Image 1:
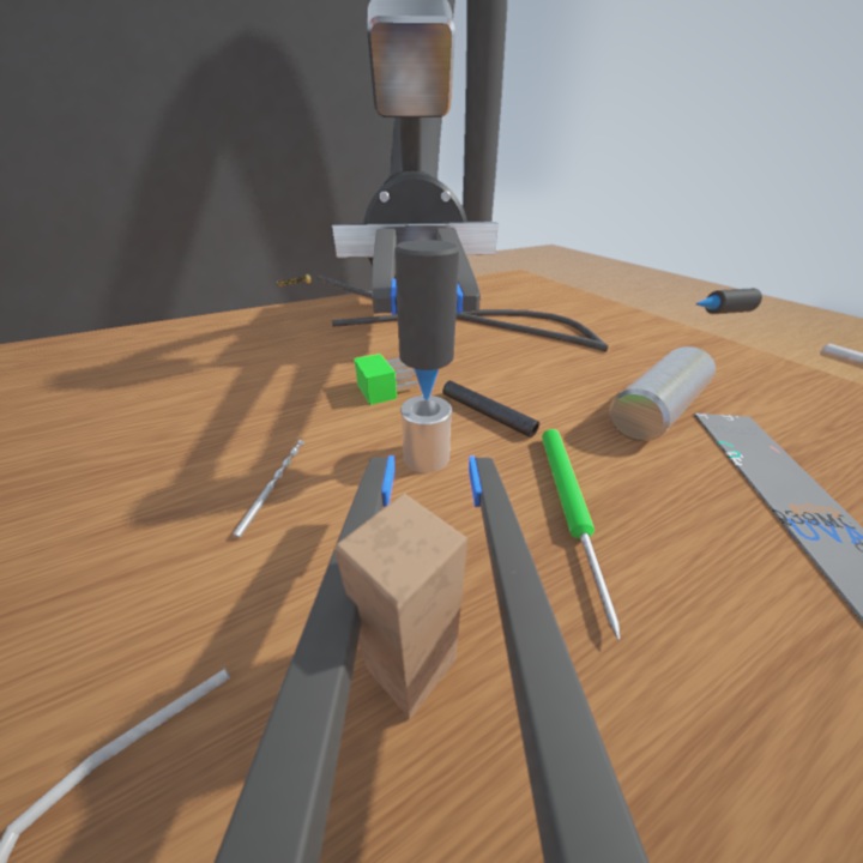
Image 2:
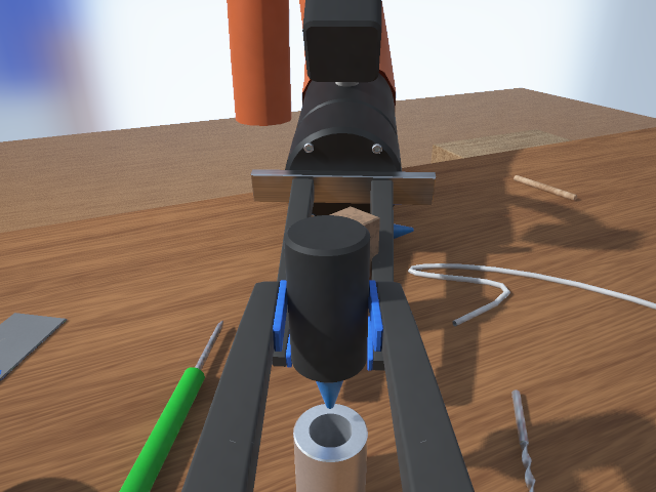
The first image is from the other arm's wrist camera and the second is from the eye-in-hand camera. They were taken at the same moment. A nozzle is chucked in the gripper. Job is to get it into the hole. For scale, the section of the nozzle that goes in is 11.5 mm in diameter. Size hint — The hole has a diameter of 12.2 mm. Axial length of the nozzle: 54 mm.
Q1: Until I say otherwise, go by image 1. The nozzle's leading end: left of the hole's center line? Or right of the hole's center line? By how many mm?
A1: 0.2 mm right

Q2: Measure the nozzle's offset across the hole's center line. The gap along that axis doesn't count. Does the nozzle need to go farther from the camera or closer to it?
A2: Farther from the camera, by 2.8 mm.

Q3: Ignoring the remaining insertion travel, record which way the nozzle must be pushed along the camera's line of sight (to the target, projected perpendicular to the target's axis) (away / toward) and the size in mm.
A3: Away, 2.8 mm
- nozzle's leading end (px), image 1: (426, 398)
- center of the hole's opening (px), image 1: (425, 408)
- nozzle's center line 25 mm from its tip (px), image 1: (426, 337)
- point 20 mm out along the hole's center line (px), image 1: (425, 363)
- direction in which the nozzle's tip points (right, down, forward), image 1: [-0.01, 0.80, 0.60]
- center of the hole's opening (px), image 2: (330, 429)
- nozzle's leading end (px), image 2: (330, 405)
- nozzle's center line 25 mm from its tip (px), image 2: (328, 334)
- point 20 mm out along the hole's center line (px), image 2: (330, 375)
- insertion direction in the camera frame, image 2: [0.01, 0.89, 0.46]
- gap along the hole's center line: 6.4 mm
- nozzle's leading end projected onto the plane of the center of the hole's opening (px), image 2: (330, 422)
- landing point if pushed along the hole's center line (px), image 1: (426, 412)

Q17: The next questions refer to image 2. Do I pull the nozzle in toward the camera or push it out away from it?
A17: Pull it in toward the camera, 2.8 mm.

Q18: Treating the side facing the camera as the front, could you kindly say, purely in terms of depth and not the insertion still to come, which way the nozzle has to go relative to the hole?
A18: Toward the front
